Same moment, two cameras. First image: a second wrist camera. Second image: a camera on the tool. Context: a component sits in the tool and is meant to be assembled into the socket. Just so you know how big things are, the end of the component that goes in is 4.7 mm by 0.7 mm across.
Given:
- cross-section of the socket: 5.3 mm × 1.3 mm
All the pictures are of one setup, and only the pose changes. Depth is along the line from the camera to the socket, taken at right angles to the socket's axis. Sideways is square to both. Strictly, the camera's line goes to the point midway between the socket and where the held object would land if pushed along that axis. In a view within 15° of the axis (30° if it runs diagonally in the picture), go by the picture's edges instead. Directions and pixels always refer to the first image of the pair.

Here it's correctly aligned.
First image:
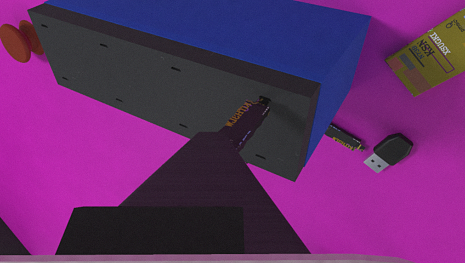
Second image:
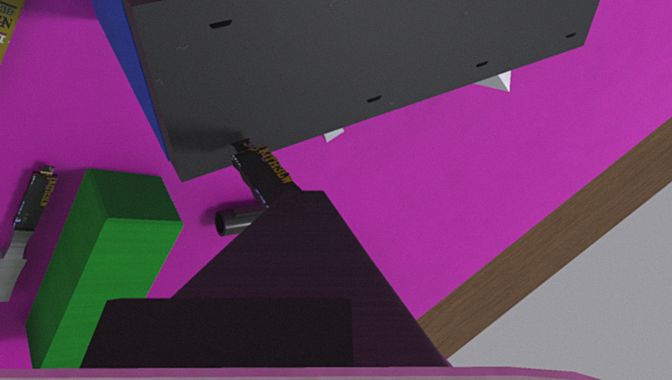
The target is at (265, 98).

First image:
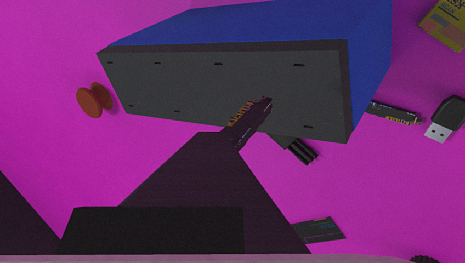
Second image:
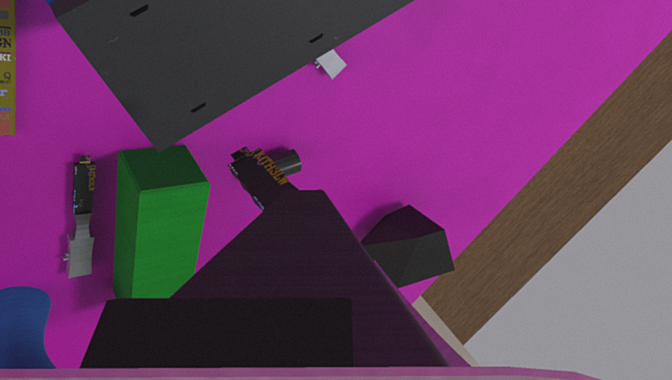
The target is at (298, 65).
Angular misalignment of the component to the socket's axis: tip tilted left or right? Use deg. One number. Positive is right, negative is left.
0
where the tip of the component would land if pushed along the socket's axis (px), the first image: (294, 64)
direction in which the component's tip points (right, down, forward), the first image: [0.53, -0.60, 0.60]

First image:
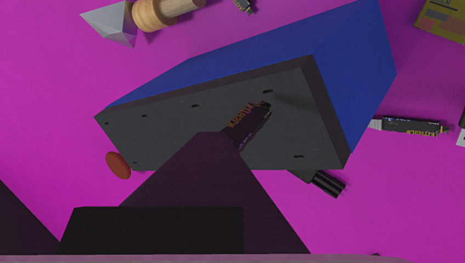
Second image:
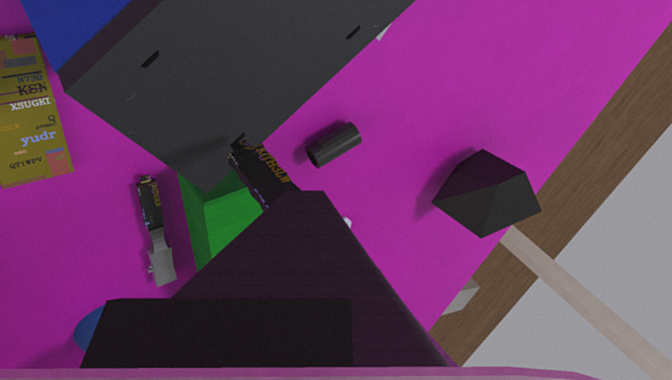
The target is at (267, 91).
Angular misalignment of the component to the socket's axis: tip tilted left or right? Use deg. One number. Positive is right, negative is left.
2
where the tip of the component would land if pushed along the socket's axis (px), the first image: (271, 97)
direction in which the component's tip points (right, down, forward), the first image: [0.52, -0.55, 0.65]

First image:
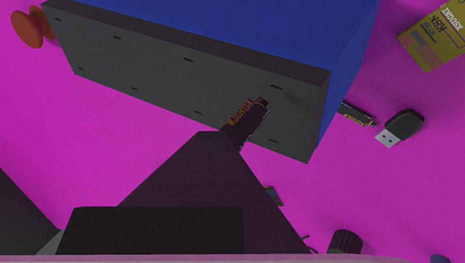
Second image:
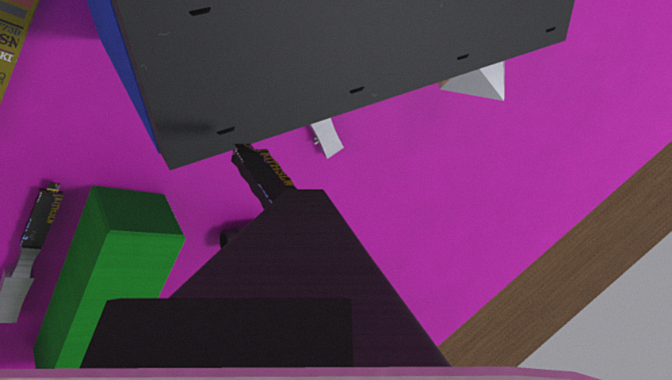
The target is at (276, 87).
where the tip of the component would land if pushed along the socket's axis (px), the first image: (274, 86)
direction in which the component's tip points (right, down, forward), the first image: [0.50, -0.58, 0.64]

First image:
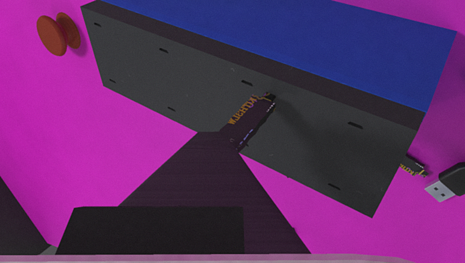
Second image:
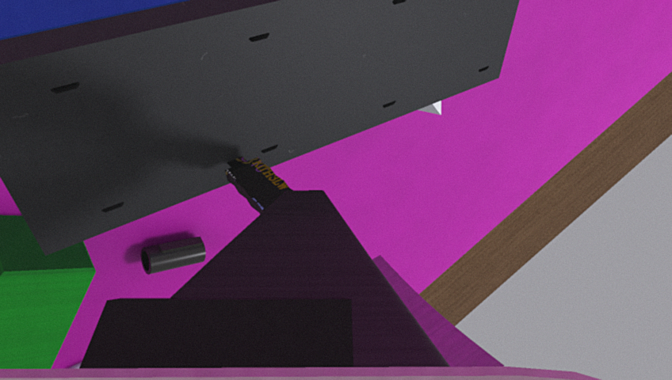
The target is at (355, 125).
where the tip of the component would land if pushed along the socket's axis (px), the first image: (271, 94)
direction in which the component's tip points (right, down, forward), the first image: [0.56, -0.63, 0.54]
